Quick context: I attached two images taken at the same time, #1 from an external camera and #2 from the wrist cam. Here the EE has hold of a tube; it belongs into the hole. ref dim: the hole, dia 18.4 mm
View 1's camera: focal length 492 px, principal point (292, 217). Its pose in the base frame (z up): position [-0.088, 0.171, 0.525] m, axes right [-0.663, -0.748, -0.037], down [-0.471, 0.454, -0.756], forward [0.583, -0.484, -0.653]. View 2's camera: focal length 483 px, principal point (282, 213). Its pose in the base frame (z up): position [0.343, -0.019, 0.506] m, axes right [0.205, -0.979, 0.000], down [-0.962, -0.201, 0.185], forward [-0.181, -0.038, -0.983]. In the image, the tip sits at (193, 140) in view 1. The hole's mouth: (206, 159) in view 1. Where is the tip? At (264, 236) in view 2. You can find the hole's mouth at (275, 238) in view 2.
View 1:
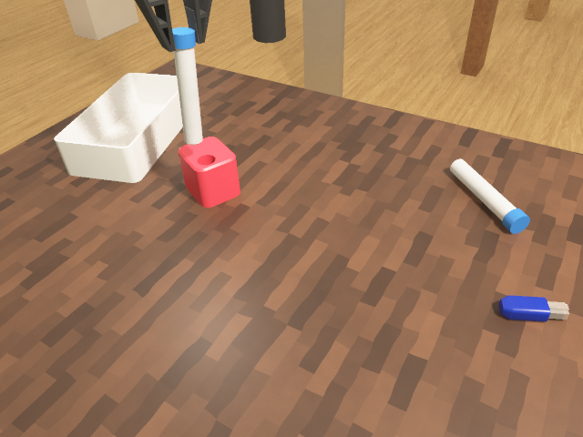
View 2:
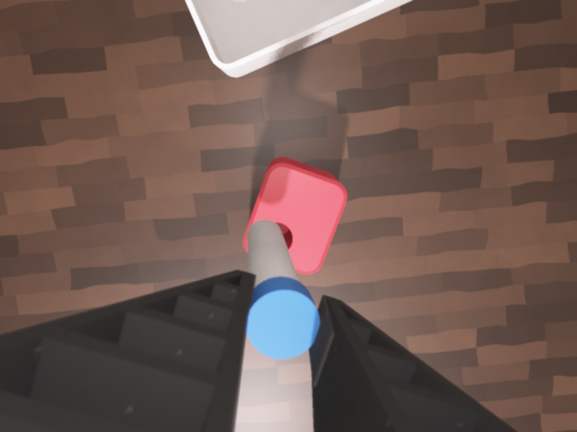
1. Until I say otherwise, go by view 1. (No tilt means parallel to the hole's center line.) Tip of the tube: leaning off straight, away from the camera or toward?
Toward
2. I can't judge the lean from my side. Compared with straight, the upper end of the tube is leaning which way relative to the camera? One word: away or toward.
away
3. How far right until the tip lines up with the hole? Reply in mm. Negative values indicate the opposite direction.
+8.6
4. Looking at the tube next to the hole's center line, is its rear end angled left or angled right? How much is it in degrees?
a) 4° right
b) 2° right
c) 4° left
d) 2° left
a
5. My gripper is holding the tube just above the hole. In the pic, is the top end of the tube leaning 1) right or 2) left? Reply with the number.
1
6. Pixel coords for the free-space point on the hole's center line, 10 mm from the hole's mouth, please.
(204, 151)
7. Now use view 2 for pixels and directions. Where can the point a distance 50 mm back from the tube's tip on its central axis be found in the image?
(270, 267)
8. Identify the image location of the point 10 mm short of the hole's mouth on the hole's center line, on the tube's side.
(275, 243)
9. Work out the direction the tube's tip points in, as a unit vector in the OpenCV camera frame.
[-0.09, -0.20, 0.98]
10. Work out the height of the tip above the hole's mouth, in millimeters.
22.6 mm
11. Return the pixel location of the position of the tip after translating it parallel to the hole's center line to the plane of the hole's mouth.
(265, 226)
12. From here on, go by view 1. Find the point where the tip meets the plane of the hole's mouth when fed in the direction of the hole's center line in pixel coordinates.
(197, 160)
